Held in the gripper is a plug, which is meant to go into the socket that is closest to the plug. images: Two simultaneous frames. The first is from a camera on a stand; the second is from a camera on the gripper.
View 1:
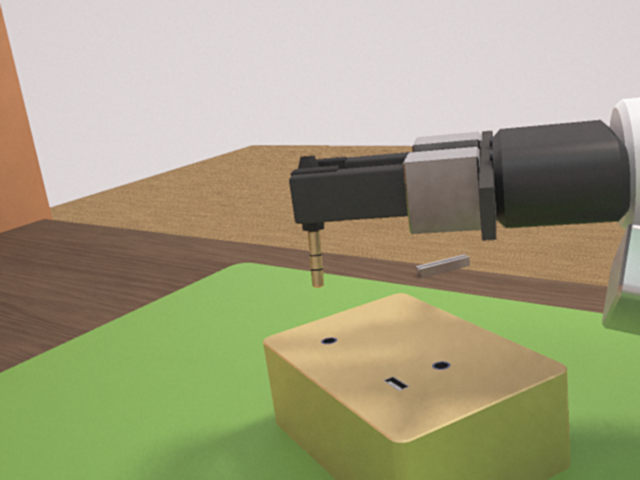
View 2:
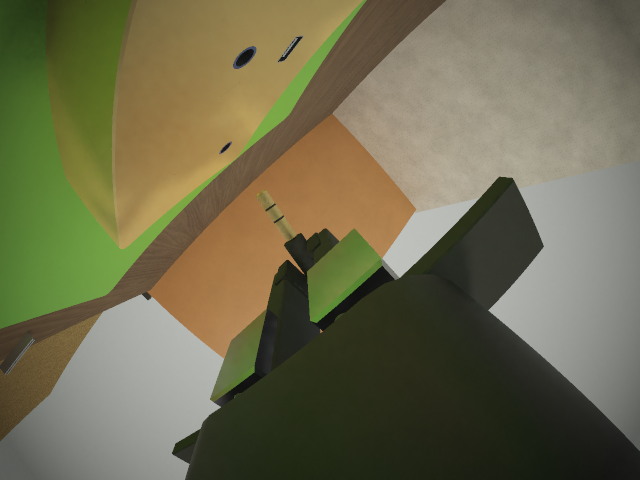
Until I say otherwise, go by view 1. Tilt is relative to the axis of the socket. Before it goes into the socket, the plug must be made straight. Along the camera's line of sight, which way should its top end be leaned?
Toward the camera
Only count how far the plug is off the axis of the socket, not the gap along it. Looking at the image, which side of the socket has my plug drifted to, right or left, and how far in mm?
Left, 1.8 mm
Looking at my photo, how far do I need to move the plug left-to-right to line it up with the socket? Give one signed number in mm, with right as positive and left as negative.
+1.8 mm
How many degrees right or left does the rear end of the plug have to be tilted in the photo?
3° left.
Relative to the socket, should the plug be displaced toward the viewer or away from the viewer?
Toward the viewer
